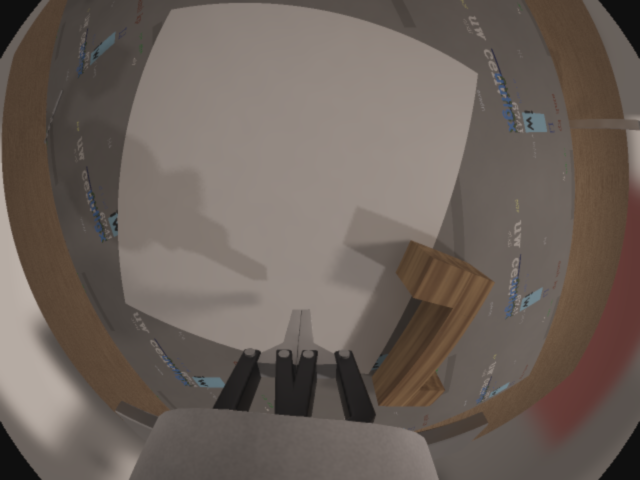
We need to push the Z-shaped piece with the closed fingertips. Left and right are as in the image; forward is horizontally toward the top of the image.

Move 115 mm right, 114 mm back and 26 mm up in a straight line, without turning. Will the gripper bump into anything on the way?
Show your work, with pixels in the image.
Path of the gripper's tip: (302, 316) to (438, 421)
Height above the table: 25 mm to 51 mm
Nothing is in the way.
Answer: No.
